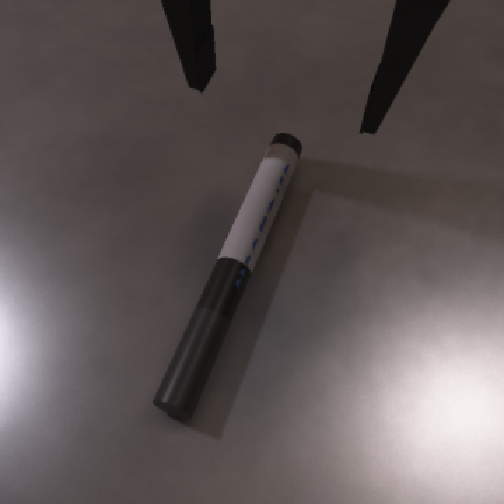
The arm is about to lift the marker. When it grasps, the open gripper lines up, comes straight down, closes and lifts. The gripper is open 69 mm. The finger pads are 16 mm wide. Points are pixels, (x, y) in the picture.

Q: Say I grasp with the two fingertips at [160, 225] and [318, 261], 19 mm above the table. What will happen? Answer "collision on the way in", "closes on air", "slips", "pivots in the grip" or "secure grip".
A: closes on air
